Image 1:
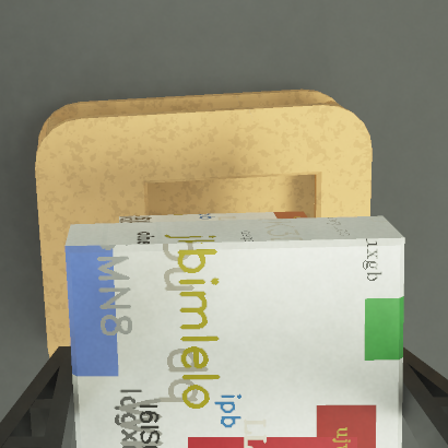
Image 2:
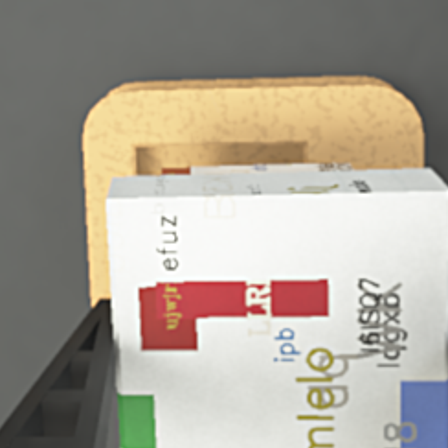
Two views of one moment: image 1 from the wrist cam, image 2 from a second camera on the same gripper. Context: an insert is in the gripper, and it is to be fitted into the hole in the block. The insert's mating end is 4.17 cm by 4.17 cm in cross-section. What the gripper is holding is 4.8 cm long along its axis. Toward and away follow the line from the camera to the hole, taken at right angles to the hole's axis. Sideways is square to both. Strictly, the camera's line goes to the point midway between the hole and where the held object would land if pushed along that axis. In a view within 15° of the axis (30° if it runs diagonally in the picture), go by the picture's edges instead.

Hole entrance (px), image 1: [233, 258]
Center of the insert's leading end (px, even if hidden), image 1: [212, 297]
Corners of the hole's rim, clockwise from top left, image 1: [147, 184], [317, 175], [315, 329], [153, 337]
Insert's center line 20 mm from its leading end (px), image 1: [220, 333]
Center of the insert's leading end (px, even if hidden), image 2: [256, 251]
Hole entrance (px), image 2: [220, 228]
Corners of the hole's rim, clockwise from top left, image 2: [134, 147], [304, 145], [308, 310], [141, 307]
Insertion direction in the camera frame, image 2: [0.18, -0.11, 0.98]
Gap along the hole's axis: 20.3 mm
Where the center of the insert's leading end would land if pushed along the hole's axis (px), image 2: [255, 225]
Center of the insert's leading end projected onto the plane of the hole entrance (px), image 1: [199, 262]

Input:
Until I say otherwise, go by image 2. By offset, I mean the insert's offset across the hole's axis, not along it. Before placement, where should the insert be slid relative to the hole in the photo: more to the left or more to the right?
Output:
It should be slid more to the left.

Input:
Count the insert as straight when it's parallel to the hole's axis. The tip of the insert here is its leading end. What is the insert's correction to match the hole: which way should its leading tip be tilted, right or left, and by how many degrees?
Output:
Right, 5 degrees

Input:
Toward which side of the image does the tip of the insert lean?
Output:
Left

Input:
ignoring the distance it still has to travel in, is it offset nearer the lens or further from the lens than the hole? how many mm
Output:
nearer the lens, 1.4 mm

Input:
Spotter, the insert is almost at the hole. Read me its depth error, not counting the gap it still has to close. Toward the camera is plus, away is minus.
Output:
+1.4 mm

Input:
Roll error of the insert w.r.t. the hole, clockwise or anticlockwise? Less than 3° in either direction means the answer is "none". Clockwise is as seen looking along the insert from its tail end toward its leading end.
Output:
none

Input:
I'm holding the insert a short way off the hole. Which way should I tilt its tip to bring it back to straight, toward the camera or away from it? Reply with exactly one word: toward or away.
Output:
away

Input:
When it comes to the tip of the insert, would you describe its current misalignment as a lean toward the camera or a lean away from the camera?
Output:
Toward

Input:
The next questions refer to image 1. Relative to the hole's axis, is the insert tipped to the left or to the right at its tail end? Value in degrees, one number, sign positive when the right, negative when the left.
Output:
-3

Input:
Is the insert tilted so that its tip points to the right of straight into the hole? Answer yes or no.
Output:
yes

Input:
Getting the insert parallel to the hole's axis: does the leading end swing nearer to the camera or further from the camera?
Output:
Nearer

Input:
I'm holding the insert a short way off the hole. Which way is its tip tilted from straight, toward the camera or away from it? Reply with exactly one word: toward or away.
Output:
away

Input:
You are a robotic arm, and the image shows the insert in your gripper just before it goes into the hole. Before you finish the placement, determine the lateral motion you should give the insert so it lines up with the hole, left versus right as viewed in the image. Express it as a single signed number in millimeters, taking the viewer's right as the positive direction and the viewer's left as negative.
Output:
+8.5 mm

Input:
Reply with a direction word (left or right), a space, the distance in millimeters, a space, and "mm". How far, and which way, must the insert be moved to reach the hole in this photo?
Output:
right 8.5 mm
